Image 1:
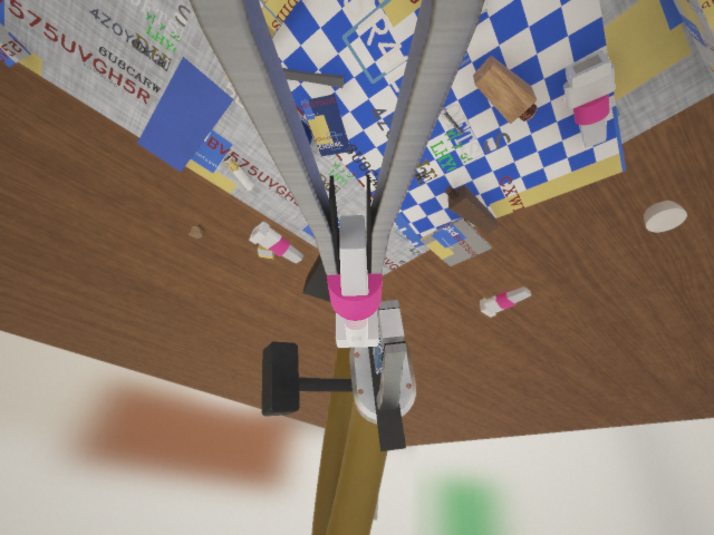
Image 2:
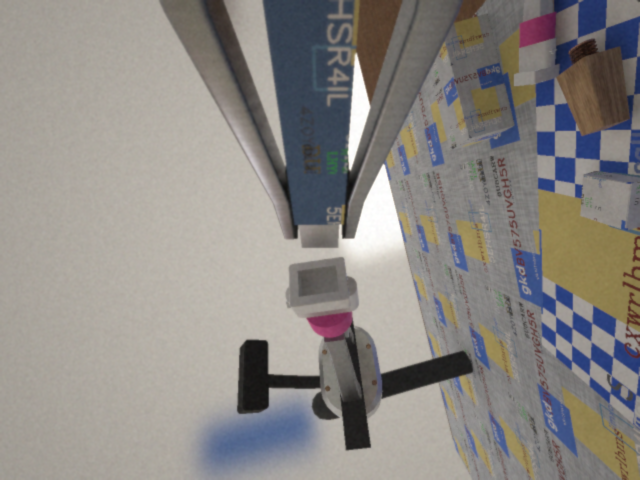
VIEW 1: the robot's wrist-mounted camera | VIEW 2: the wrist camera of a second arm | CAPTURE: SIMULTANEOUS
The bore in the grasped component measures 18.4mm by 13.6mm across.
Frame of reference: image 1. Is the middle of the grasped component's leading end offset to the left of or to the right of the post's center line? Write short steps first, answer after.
Leading end at (357, 324), post at (391, 322)
Gap along the axis ≈ 6.8 mm
Pushed straight on, it lands at (357, 328)
Its miss has a component of 33.3 px to the left
Scale that way ≈ 1.72 px/mm
Offset = 33.3 / 1.72 = 19.4 mm
So: Left
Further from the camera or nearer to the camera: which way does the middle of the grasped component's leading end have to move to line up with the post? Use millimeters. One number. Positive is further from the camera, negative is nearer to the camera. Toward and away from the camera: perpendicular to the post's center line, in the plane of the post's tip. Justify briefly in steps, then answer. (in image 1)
Image 1: leading end at (357, 324), post at (391, 322)
Image 2: leading end at (317, 280), post at (320, 237)
Let g be the gap along the axis, d the offset away from image 1's camera, and s the offset to the right in image 1
s ≈ -19.4 mm
In image 1 it looks -5.1 mm out along the axis: 0.33 g + 0.93 d + 0.14 s = -5.1
In image 2 it looks 20.2 mm out along the axis: 0.58 g - 0.13 d - 0.8 s = 20.2
Solving: g = 6.9 mm, d = -5.0 mm
So: 5.0
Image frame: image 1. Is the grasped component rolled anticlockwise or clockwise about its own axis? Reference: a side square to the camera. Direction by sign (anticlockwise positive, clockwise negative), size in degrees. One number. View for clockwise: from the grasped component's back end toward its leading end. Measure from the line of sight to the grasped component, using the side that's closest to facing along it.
-2
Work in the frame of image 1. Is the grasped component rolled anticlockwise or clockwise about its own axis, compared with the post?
Clockwise
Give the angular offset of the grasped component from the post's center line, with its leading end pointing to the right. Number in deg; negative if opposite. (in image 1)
1
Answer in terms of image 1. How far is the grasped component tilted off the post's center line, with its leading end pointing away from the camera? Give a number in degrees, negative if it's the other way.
-8
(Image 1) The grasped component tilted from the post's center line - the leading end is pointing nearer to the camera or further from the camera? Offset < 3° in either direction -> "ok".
Nearer
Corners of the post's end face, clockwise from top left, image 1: (379, 310), (399, 308), (404, 335), (382, 338)
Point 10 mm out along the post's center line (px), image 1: (392, 316)
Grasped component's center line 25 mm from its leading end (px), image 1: (356, 302)
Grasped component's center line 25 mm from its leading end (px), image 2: (325, 301)
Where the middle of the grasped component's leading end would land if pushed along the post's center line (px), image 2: (317, 273)
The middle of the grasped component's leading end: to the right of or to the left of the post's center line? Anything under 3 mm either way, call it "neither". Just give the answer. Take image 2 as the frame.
neither
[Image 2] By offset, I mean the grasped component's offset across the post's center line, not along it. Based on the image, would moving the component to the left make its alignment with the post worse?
Yes
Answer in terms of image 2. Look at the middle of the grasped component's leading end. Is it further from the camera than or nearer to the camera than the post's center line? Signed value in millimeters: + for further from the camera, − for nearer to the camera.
-19.9
